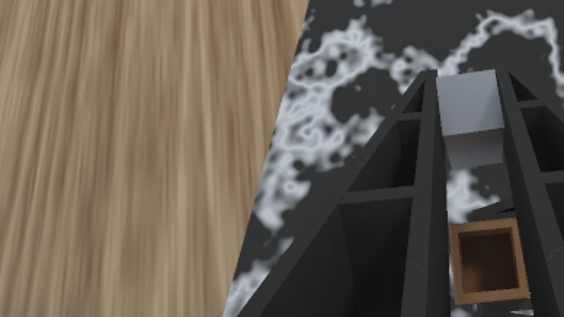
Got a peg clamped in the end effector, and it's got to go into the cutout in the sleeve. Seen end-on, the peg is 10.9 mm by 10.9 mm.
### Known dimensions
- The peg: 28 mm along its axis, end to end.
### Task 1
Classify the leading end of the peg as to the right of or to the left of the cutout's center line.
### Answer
Left
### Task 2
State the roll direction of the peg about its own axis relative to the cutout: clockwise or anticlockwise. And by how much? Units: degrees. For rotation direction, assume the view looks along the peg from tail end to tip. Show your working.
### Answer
Across its tip, its midline runs from (449, 144) to (497, 137)
Matched to the cutout, that would run from (448, 143) to (497, 138)
So it's rolled about 2° anticlockwise
Answer: Anticlockwise, 2°
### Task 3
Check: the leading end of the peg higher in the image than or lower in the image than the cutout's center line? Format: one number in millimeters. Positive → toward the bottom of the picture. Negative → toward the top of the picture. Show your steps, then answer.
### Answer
Tip at (473, 141), cutout at (488, 259)
Gap along the axis ≈ 2.2 mm
Pushed straight in, it lands at (473, 143)
Its miss has a component of 116.0 px toward the top of the picture
Scale that way ≈ 4.89 px/mm
Offset = 116.0 / 4.89 = 23.7 mm
Answer: -23.7
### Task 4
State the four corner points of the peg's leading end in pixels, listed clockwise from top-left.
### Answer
(446, 120), (493, 113), (501, 162), (452, 169)
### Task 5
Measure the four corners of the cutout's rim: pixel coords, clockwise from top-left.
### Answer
(457, 232), (511, 226), (519, 288), (463, 293)
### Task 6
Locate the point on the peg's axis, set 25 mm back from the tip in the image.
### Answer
(469, 106)
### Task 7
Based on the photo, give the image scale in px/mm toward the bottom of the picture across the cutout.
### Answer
5.4
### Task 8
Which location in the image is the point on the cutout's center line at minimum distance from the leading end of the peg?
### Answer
(487, 258)
